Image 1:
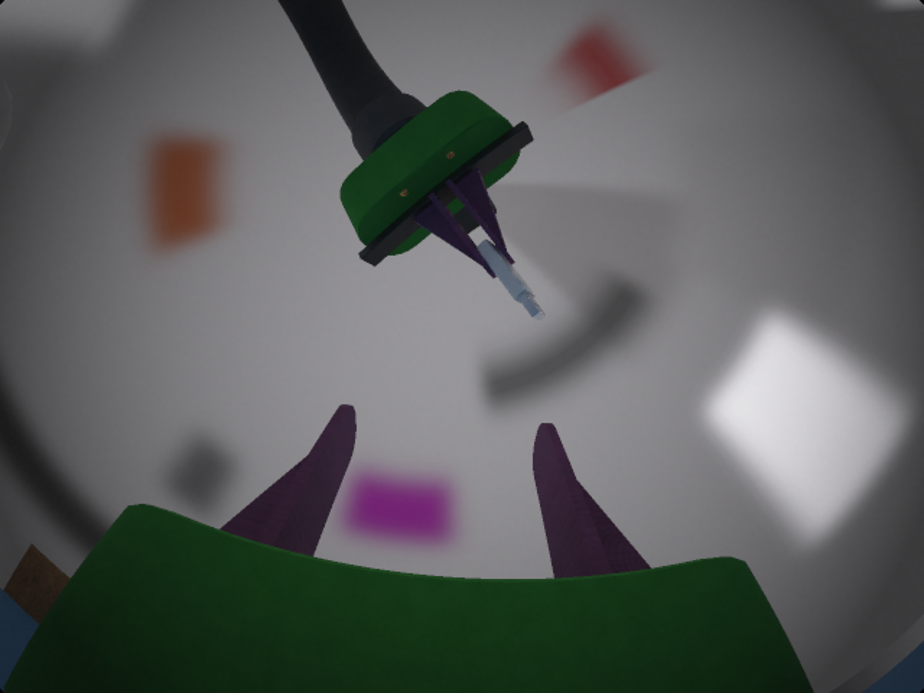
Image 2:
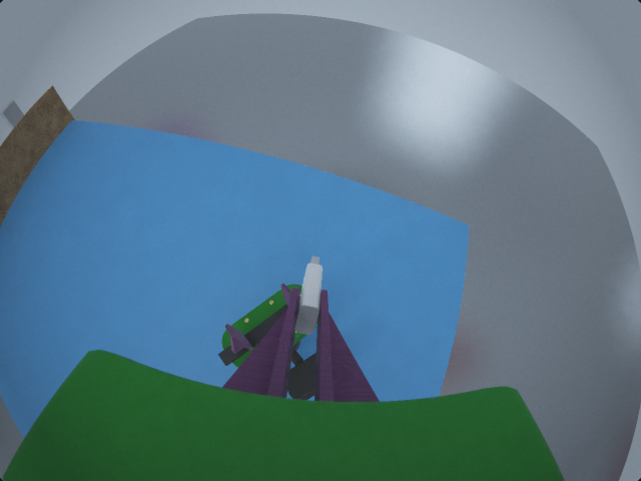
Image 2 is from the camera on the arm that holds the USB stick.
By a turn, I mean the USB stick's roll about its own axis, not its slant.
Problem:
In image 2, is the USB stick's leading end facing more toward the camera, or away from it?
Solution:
Away

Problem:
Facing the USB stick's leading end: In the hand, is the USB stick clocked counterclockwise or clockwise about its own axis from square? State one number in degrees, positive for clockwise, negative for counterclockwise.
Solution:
-7

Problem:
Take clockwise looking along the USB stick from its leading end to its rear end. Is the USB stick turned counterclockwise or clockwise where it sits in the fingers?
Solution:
Counterclockwise

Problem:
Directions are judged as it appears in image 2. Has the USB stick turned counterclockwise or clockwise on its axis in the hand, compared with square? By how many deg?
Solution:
7° clockwise
